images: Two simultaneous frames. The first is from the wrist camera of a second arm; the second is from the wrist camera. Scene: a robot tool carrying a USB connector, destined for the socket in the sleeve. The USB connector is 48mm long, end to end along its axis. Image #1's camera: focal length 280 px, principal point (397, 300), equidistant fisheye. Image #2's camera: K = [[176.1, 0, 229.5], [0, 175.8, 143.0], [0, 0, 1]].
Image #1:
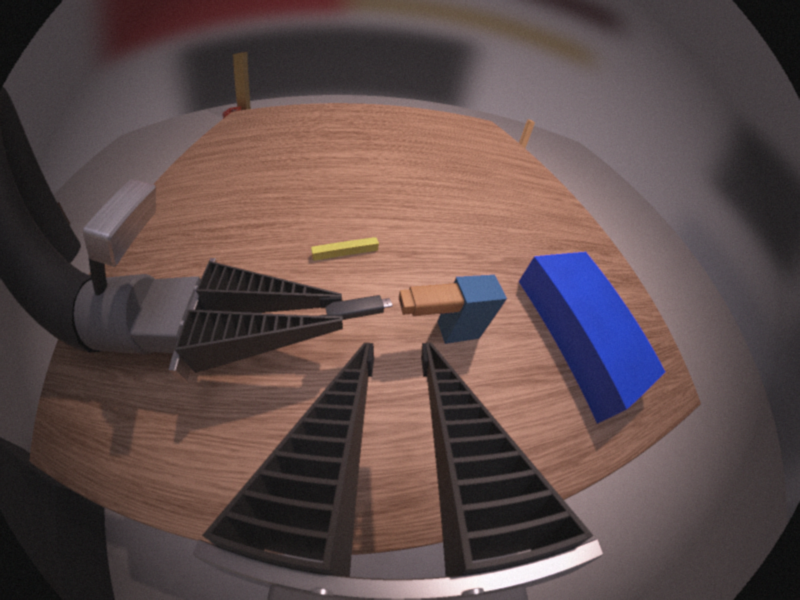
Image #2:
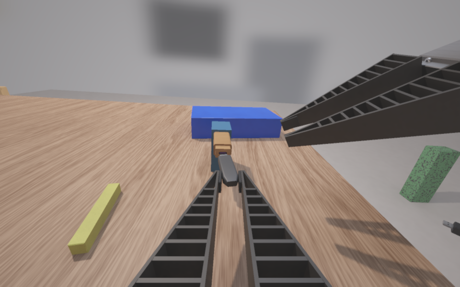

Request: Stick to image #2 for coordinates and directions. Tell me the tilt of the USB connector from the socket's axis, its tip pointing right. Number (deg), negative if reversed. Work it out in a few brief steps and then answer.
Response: Tip at (223, 155)
30 mm back along its center line: (228, 171)
If it were straight, that would be at (225, 171)
The difference has a component of 3.2 px right
At about 1.15 px/mm, that's 3.2 / 1.15 = 2.8 mm
Its back end leans asin(2.8 / 30) = 5° that way, so its tip points left
So: -5

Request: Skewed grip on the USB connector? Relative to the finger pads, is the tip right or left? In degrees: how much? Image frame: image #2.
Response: Left, 10 degrees
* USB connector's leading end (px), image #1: (391, 302)
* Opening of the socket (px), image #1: (401, 302)
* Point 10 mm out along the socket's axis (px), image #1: (388, 303)
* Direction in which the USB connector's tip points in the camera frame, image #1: [0.95, -0.16, 0.28]
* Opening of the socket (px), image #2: (222, 153)
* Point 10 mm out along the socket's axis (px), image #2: (223, 157)
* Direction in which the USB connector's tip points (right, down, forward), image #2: [-0.17, -0.41, 0.90]
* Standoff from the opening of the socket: 8.2 mm
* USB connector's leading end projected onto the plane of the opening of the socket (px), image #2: (223, 151)
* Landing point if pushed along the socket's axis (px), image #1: (401, 301)

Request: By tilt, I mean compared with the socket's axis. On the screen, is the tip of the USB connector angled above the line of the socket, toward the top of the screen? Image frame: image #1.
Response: Yes

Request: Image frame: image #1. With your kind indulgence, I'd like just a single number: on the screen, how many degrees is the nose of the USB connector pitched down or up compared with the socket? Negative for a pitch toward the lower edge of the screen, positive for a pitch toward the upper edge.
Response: +4°
